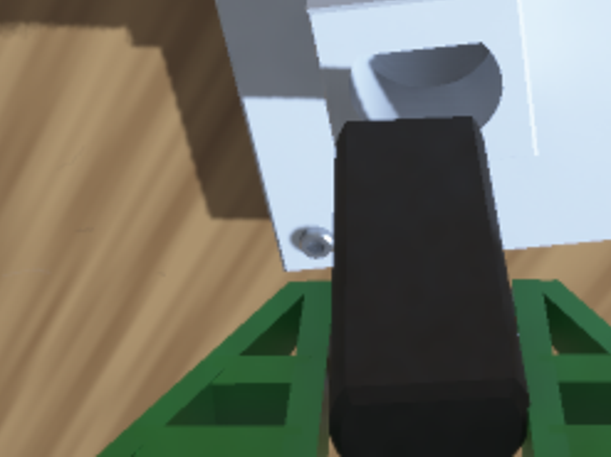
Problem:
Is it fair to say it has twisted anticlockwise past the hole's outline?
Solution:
No
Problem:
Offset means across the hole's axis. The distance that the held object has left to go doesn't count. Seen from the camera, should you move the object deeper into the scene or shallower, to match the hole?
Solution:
Shallower
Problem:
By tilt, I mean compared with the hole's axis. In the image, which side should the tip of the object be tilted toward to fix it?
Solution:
Right
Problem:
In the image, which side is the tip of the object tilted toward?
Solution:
Left
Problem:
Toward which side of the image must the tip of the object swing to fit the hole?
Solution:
Right
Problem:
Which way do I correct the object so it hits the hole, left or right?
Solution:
right
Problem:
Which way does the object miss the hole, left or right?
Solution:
left
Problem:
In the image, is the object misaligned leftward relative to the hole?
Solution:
Yes
